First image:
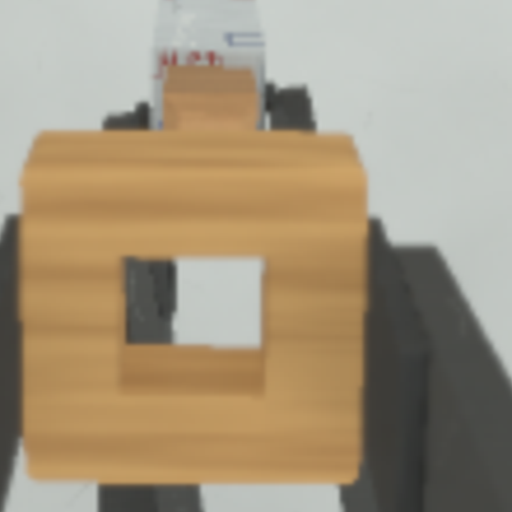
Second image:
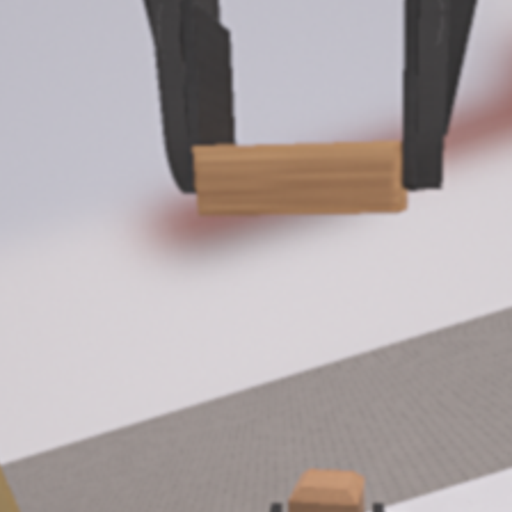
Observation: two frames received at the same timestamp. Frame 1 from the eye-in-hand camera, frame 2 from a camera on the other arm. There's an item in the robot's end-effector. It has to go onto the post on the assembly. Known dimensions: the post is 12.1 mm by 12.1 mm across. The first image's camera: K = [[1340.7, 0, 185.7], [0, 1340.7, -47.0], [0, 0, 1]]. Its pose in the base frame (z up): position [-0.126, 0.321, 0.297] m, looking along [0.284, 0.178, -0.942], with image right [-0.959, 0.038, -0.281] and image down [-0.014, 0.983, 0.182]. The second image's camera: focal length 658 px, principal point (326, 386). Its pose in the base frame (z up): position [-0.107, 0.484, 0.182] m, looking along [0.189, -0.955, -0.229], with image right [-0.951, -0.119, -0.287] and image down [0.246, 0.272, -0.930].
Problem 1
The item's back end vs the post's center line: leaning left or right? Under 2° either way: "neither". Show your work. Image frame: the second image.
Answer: Leading end at (313, 213)
10 mm back along its center line: (311, 148)
If it were straight, that would be at (311, 148)
The difference has a component of 0.0 px left
At about 6.28 px/mm, that's 0.0 / 6.28 = 0.0 mm
Its back end leans asin(0.0 / 10) = 0° that way
Answer: neither

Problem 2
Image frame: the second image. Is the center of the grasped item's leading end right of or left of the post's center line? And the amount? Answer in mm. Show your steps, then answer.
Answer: Leading end at (313, 213), post at (327, 478)
Gap along the axis ≈ 46.1 mm
Pushed straight on, it lands at (317, 474)
Its miss has a component of 9.9 px left
Scale that way ≈ 5.53 px/mm
Offset = 9.9 / 5.53 = 1.8 mm
Answer: 1.8 mm left

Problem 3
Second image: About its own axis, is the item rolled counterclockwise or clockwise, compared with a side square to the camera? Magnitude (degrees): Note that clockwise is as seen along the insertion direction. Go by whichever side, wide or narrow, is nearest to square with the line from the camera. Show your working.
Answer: Across its leading end, its midline runs from (226, 214) to (404, 212)
Square to the camera, that would run from (222, 214) to (403, 211)
So it's rolled about 11° clockwise
Answer: 11° clockwise
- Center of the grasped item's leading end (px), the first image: (193, 281)
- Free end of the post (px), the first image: (210, 143)
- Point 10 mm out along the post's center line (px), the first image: (210, 169)
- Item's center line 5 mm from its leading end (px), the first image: (192, 304)
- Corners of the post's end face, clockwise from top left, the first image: (178, 112), (242, 113), (241, 174), (178, 173)
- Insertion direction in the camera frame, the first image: [0.01, -0.17, 0.98]
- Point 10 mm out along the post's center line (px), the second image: (327, 425)
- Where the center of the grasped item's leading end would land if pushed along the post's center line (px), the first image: (193, 131)

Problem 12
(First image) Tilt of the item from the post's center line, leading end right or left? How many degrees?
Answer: 0°
